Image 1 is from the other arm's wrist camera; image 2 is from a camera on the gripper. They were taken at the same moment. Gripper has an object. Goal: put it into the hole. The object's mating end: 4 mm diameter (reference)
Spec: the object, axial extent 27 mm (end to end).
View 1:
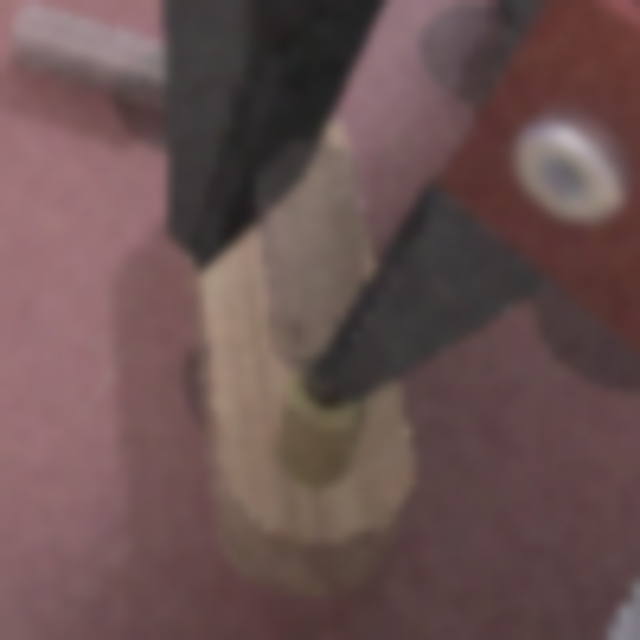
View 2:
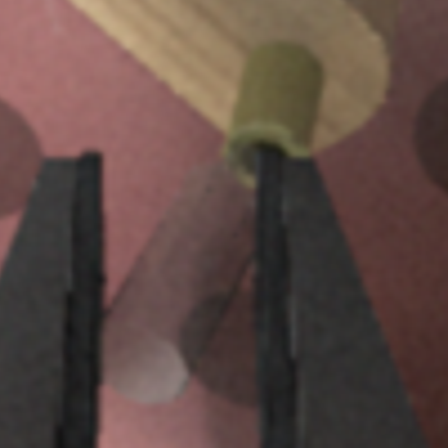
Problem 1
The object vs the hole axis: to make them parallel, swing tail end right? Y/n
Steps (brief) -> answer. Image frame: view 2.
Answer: Tip at (250, 161)
20 mm back along its center line: (169, 307)
If it were straight, that would be at (214, 316)
The difference has a component of 46.2 px left
At about 12.53 px/mm, that's 46.2 / 12.53 = 3.7 mm
Its tail end leans asin(3.7 / 20) = 11° that way, so its tip points right
Final answer: Yes
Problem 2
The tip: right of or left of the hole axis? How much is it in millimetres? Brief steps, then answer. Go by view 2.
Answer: Tip at (250, 161), hole at (265, 160)
Gap along the axis ≈ 0.5 mm
Pushed straight in, it lands at (251, 158)
Its miss has a component of 14.2 px left
Scale that way ≈ 11.37 px/mm
Offset = 14.2 / 11.37 = 1.2 mm
Final answer: Left, 1.2 mm
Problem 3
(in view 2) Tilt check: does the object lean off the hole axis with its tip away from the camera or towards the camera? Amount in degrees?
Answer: Towards, 2°
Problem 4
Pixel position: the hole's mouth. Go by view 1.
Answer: (329, 388)
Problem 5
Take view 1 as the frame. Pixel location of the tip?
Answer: (320, 377)
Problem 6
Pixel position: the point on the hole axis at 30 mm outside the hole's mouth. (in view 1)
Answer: (373, 197)
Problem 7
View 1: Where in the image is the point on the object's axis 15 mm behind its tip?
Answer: (313, 271)
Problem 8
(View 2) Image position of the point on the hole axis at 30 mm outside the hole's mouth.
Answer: (211, 403)
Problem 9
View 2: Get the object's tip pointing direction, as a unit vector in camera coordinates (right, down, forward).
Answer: [0.35, -0.63, 0.70]
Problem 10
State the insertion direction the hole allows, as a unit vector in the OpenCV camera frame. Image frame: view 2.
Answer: [0.17, -0.66, 0.73]
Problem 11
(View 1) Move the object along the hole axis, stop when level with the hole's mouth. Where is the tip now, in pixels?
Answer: (319, 379)
